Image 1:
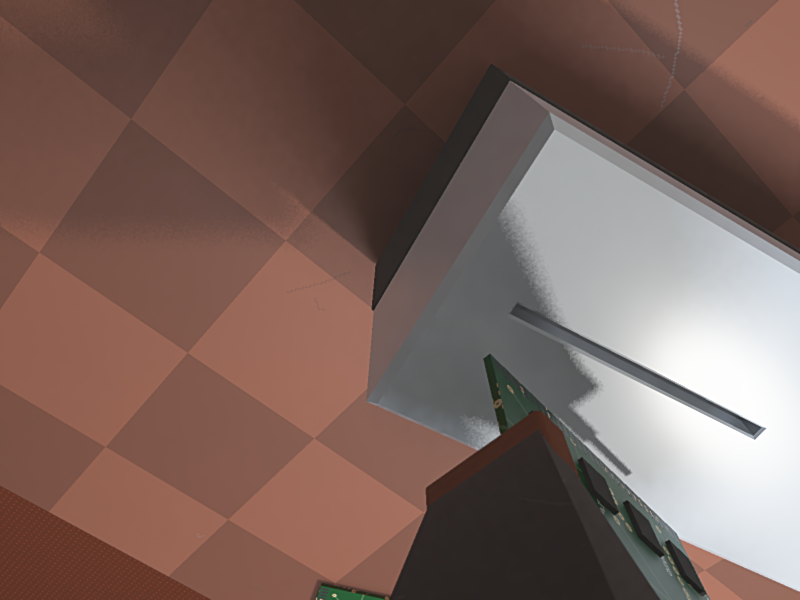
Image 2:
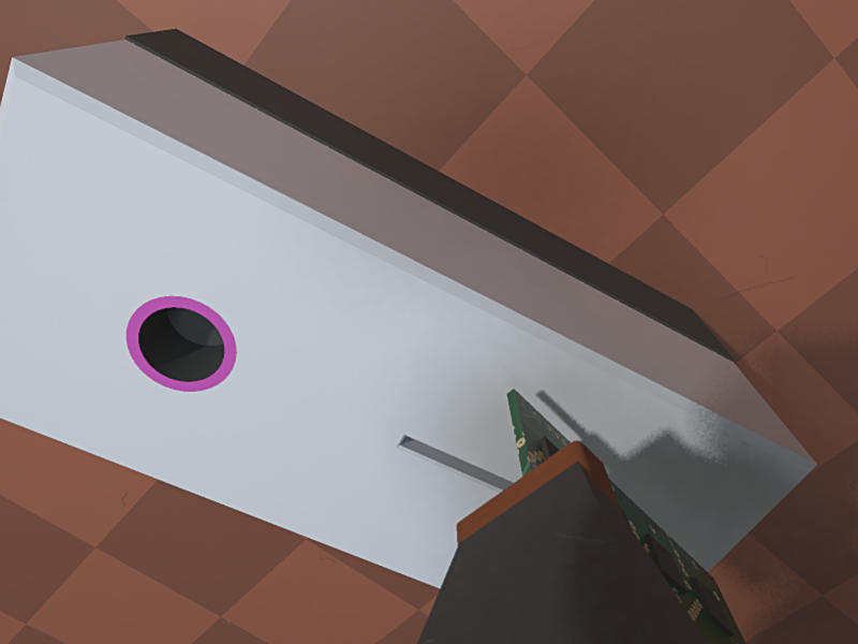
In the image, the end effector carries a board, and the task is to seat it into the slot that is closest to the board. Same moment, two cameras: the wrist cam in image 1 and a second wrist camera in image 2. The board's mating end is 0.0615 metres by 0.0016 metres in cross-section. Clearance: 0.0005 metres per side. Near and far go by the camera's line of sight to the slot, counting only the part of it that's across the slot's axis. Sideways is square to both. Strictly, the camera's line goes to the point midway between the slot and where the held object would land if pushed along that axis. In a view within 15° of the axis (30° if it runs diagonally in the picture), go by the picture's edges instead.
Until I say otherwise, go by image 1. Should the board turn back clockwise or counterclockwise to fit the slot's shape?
counterclockwise
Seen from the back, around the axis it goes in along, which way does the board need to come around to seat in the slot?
Counterclockwise
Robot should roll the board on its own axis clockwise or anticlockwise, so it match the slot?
anticlockwise
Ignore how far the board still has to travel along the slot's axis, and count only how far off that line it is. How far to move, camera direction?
3.5 mm toward the camera.
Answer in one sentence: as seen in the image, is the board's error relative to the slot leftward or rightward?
Its error is leftward.
